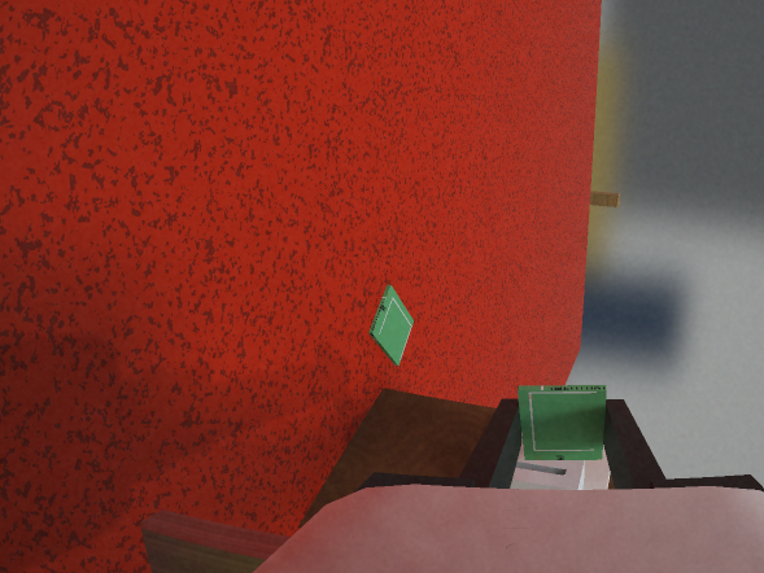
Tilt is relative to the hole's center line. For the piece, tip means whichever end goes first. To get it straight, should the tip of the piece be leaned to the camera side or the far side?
Lean it 2.8° to the camera side.

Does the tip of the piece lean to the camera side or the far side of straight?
It leans to the far side, by 2.8°.

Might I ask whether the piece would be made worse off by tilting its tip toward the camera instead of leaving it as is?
No

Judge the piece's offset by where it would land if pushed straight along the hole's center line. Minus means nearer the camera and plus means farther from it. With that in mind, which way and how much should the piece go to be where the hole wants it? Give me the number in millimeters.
+6.6 mm

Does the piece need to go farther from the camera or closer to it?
Farther from the camera, by 6.6 mm.

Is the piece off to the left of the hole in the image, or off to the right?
It's off to the right.

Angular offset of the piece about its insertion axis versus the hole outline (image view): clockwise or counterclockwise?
counterclockwise

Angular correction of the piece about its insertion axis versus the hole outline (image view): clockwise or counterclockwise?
clockwise
